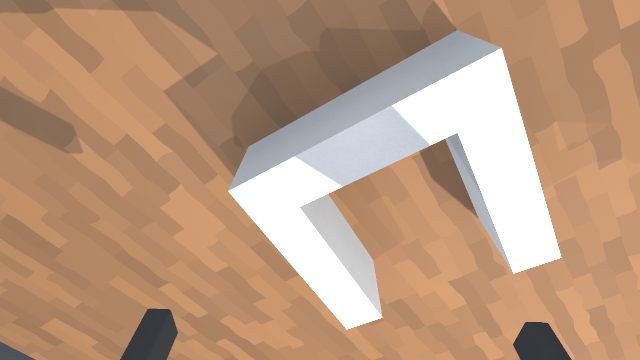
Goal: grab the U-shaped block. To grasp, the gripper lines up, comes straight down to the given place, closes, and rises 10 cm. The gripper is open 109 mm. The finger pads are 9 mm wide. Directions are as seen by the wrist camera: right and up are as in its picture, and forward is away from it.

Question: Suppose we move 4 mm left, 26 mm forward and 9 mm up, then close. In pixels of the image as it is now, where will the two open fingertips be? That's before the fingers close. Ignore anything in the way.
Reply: [194, 271] and [469, 281]

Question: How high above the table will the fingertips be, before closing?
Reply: 30 mm

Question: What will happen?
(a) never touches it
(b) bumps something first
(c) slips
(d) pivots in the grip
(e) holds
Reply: e
